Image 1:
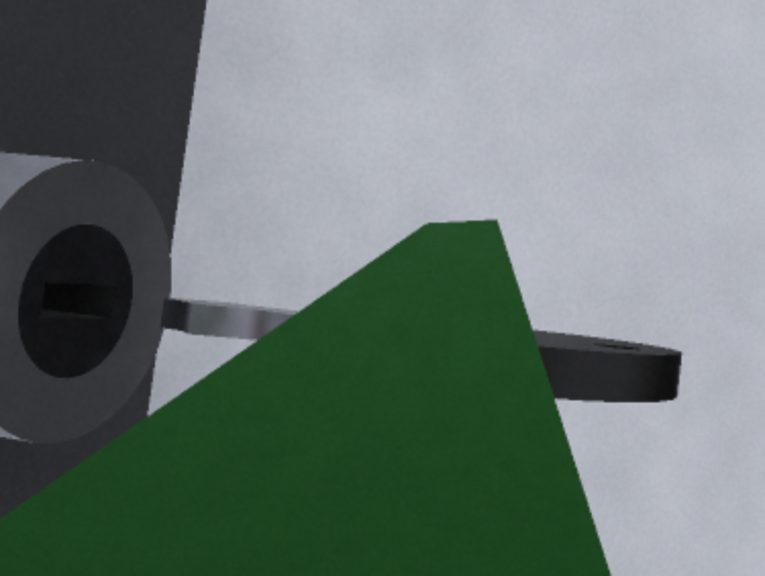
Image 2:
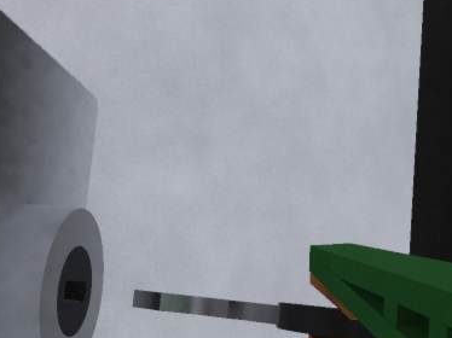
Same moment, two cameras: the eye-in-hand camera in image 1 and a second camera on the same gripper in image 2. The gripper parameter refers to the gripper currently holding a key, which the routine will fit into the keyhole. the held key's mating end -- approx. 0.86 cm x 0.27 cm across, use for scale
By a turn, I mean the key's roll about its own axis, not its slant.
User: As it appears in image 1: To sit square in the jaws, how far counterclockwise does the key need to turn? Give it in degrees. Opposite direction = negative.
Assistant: +19
